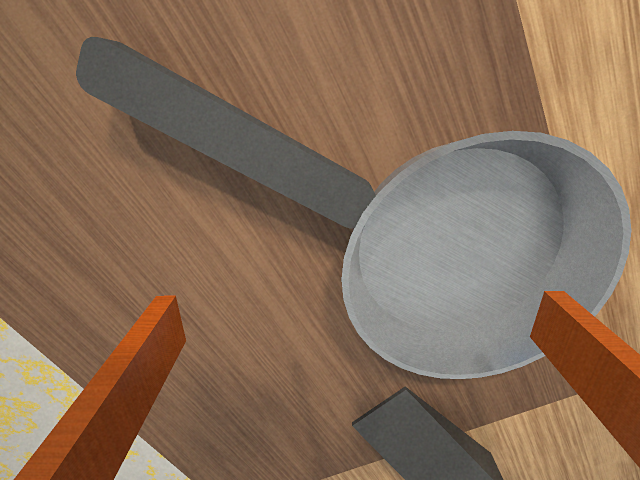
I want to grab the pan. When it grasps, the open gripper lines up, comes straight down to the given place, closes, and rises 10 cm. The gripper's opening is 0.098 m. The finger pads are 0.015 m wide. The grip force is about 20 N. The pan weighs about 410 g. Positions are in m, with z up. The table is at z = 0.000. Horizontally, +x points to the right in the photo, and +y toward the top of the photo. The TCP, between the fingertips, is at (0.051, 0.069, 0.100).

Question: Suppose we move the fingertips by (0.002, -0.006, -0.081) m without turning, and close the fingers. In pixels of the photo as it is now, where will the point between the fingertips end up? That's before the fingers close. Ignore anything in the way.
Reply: (345, 224)

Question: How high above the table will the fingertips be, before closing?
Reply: 0.020 m

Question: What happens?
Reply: It swings in the fingers, since they grip too far from its center of mass.
